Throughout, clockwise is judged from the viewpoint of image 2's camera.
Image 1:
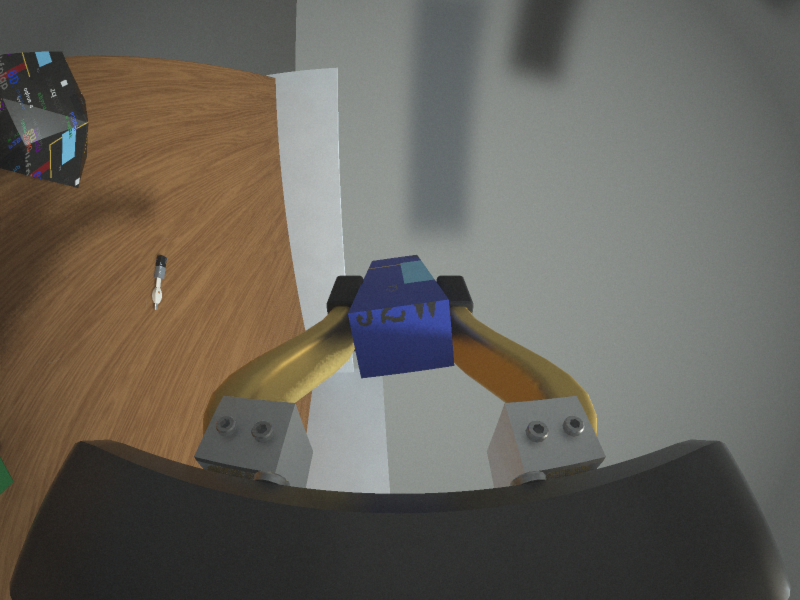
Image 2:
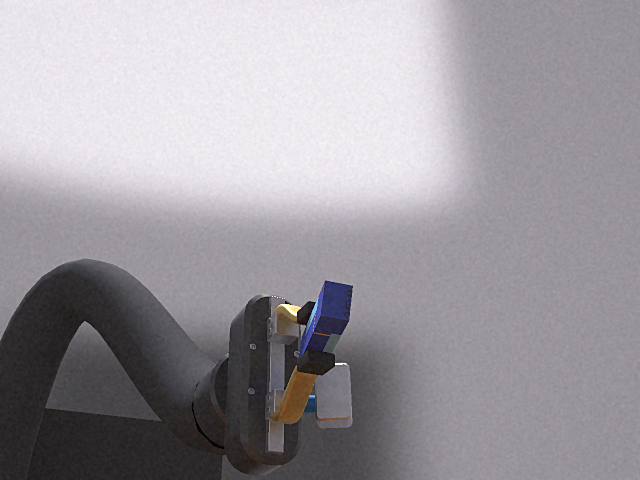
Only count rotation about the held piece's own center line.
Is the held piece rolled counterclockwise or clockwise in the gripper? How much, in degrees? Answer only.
clockwise, 8°
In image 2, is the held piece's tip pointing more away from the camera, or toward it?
toward
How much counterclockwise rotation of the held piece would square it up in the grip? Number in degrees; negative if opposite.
8
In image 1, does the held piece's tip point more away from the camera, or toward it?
away
